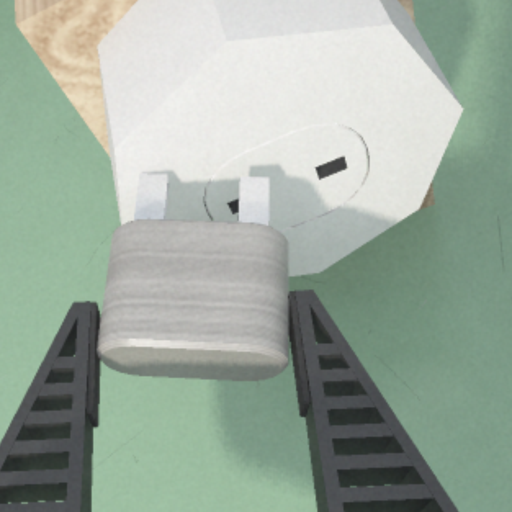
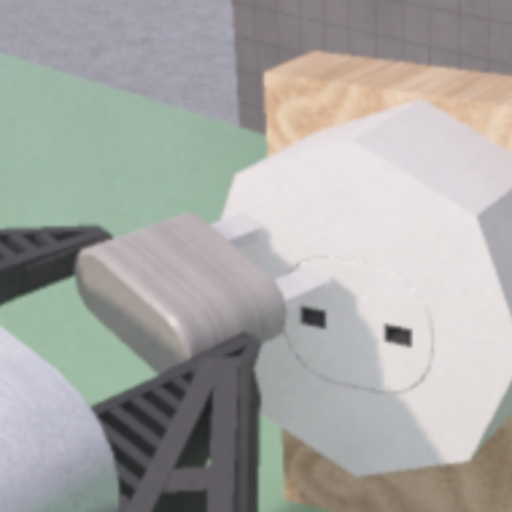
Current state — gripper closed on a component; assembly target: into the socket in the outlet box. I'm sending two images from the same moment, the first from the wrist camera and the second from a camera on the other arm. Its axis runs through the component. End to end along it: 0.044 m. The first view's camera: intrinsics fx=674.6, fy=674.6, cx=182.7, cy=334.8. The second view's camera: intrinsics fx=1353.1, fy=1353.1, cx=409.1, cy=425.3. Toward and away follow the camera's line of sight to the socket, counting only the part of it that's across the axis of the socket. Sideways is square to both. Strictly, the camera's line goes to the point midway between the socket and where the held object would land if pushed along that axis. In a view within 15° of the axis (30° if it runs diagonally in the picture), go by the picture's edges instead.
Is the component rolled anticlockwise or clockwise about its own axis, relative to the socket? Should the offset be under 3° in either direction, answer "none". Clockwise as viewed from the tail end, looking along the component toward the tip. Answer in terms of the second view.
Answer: Clockwise
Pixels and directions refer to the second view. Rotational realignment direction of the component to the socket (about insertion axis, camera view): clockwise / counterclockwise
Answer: counterclockwise
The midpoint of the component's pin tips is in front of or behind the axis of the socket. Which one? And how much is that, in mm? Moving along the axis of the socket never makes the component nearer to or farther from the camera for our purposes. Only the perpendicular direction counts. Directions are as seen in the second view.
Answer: 1 mm behind
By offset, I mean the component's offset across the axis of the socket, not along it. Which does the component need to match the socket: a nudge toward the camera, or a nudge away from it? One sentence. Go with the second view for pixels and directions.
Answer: It needs a nudge toward the camera.
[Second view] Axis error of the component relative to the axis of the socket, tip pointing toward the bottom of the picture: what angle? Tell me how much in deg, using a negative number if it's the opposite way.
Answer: 9
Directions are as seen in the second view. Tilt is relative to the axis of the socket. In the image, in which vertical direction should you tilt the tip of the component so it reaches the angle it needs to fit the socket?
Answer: Up
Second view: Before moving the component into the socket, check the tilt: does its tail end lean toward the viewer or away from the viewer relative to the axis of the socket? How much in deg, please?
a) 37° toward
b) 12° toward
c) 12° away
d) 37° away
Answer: c
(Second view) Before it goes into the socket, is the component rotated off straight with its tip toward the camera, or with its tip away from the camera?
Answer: It's rotated with its tip toward the camera.
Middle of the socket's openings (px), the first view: [286, 185]
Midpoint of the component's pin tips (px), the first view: [204, 179]
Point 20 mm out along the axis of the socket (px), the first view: [309, 251]
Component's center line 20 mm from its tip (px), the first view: [198, 257]
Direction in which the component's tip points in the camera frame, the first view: [0.07, -0.90, 0.42]
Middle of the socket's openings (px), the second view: [355, 326]
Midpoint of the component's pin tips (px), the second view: [284, 252]
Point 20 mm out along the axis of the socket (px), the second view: [311, 361]
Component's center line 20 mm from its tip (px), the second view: [217, 280]
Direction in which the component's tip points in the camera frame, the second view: [0.66, -0.38, 0.65]
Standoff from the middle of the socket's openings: 4 mm
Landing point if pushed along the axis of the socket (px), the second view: [292, 247]
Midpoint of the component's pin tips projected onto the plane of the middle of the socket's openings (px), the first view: [201, 168]
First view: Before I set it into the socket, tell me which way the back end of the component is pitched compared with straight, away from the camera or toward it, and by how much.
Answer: Away from the camera by 3°
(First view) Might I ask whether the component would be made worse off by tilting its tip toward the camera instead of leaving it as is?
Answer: Yes
